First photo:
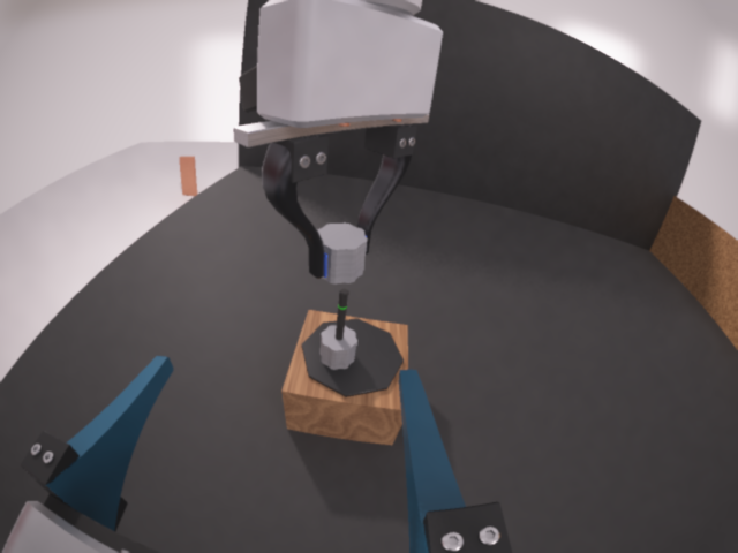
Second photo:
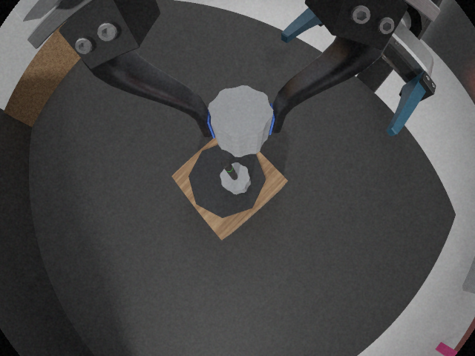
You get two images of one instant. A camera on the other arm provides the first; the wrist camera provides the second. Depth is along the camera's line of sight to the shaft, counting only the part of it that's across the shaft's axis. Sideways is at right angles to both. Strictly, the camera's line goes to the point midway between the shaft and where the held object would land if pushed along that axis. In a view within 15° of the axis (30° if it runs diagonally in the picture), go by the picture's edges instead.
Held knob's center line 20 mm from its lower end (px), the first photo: (340, 241)
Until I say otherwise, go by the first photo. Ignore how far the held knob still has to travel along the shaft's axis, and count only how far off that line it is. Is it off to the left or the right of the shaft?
left
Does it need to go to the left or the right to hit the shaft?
right
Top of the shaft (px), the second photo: (225, 162)
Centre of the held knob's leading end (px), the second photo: (241, 133)
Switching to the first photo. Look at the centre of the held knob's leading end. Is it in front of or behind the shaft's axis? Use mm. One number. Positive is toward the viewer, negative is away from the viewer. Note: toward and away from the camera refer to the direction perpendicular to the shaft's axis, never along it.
16.2
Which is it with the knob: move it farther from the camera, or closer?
Move it farther from the camera, 16.2 mm.
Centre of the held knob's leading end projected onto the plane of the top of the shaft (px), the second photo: (245, 151)
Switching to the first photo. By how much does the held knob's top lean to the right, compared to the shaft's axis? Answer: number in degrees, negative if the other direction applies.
-2
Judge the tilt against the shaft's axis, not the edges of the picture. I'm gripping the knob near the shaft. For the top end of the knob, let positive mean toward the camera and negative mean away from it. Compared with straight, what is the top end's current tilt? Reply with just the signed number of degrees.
4
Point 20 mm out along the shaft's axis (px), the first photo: (347, 267)
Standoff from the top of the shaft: 28.8 mm
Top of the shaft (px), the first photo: (344, 291)
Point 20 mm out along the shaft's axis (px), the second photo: (219, 153)
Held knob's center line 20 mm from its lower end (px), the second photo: (240, 113)
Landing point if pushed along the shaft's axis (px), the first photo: (335, 305)
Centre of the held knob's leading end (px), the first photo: (339, 269)
